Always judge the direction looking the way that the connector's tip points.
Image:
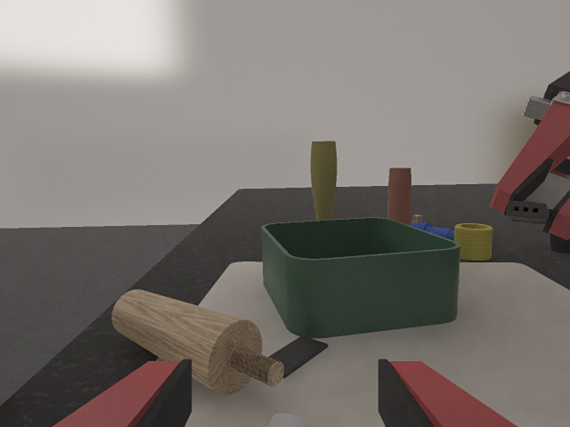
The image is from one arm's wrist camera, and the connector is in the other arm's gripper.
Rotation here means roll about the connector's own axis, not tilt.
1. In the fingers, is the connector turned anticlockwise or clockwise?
clockwise
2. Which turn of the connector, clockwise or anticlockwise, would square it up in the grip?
anticlockwise
